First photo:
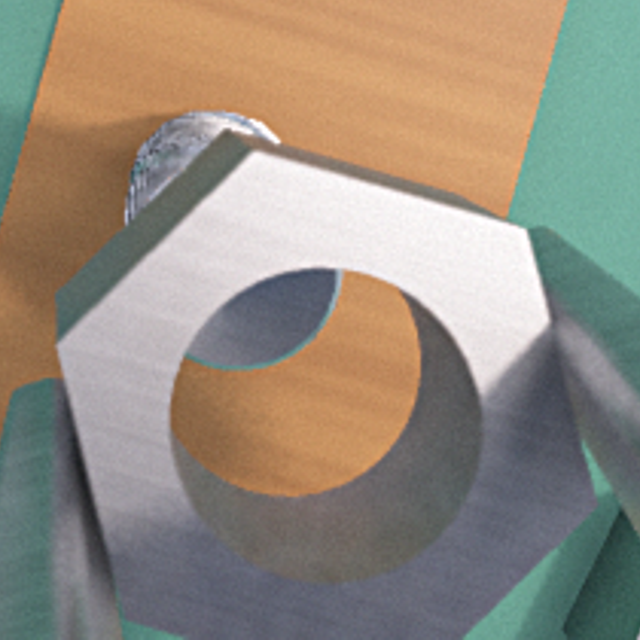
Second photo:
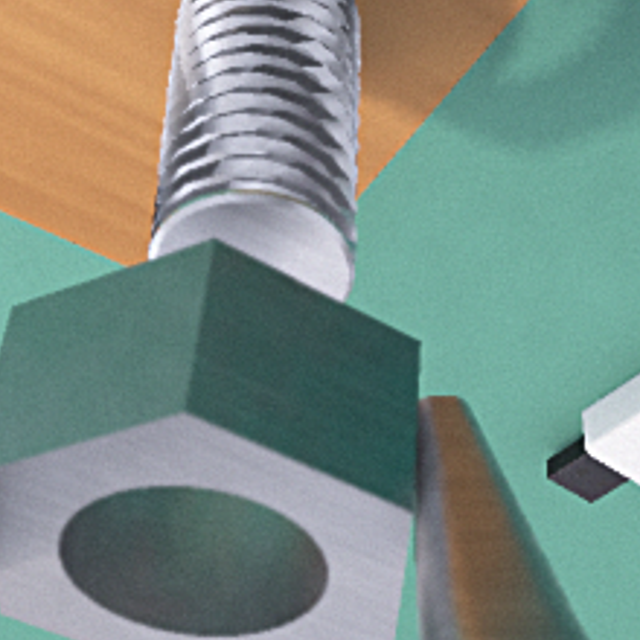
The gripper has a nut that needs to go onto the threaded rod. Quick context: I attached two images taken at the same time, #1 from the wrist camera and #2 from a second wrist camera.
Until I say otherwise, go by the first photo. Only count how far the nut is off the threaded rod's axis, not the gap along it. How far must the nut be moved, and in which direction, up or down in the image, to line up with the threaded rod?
4.2 mm up
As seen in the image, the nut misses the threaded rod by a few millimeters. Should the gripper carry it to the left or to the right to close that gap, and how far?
To the left, 3.1 mm
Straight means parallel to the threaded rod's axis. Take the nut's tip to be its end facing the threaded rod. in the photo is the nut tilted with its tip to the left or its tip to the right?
left
